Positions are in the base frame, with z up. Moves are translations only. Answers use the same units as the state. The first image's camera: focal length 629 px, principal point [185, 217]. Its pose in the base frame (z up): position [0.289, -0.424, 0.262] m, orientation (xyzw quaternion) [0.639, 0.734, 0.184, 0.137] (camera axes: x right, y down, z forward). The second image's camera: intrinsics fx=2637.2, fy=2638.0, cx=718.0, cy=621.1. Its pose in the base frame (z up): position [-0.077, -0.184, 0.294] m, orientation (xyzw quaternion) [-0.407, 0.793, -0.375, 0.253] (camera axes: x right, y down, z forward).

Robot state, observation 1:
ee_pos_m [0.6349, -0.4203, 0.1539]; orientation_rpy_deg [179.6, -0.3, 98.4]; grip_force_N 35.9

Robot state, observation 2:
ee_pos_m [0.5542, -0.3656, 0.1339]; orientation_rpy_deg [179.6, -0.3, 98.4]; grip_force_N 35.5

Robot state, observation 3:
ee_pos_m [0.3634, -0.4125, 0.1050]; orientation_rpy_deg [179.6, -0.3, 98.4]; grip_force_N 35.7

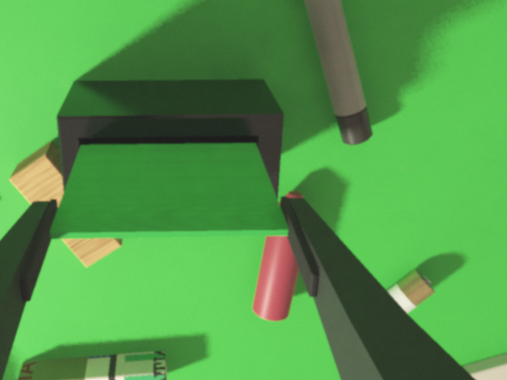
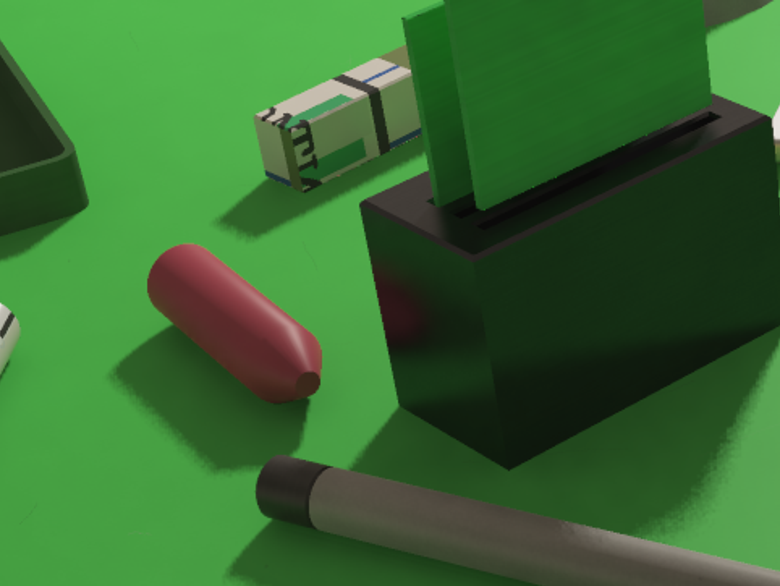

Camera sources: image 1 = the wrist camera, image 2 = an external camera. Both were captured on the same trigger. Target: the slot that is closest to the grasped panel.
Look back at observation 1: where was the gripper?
[0.6349, -0.4203, 0.1539]
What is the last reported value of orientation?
[179.6, -0.3, 98.4]
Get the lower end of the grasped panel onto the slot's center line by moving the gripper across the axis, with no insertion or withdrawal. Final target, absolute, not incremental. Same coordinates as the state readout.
[0.3630, -0.4124, 0.1050]
